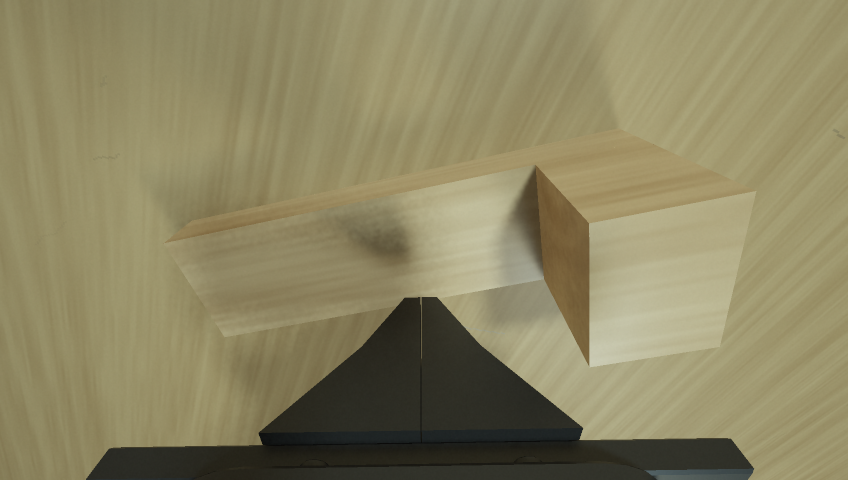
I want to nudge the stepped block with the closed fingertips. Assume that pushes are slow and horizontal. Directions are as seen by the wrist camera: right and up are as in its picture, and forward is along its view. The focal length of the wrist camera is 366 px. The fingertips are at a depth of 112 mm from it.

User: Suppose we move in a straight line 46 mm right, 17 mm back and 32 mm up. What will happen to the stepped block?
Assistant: It slides along with almost no turn.

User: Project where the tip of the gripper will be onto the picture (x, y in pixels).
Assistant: (600, 193)

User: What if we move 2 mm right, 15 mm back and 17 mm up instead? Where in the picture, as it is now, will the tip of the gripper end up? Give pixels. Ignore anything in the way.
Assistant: (427, 254)

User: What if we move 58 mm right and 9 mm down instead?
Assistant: (611, 336)

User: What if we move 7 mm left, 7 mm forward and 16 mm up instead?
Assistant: (399, 254)
